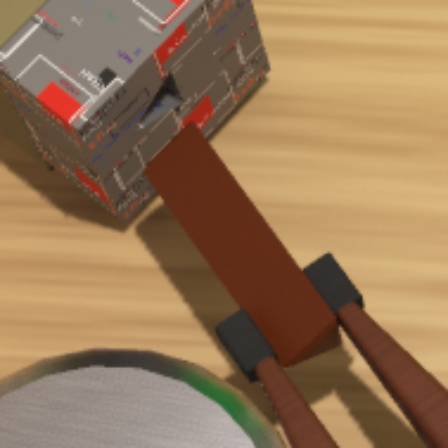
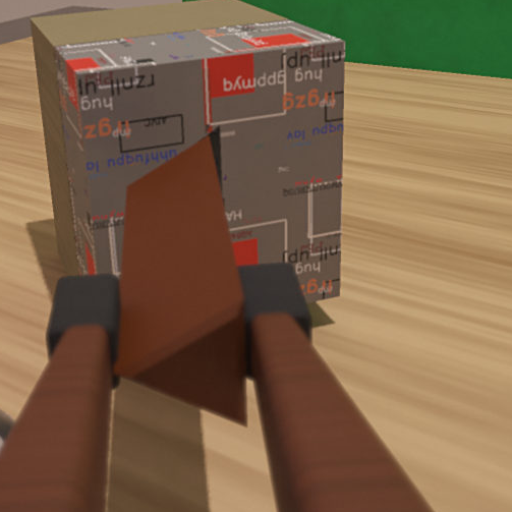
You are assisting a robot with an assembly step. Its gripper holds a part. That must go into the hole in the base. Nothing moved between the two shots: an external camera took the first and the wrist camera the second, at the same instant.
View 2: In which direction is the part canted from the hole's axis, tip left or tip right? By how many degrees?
right, 15 degrees
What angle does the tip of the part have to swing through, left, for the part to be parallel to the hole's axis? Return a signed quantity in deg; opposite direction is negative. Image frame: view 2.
15
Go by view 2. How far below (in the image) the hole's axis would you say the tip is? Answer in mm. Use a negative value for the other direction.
-3.7
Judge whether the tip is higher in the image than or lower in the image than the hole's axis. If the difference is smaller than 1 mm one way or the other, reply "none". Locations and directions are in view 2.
higher
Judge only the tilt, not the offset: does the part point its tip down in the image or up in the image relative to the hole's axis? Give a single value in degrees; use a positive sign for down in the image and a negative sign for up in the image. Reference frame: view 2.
-1
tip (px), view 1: [177, 144]
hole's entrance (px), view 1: [161, 102]
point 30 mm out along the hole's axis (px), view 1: [240, 163]
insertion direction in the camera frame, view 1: [-0.78, -0.59, 0.19]
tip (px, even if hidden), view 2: [182, 180]
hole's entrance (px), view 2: [196, 172]
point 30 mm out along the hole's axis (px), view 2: [241, 218]
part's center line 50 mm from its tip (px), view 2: [193, 290]
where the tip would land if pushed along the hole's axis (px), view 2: [165, 161]
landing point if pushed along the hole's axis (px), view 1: [140, 116]
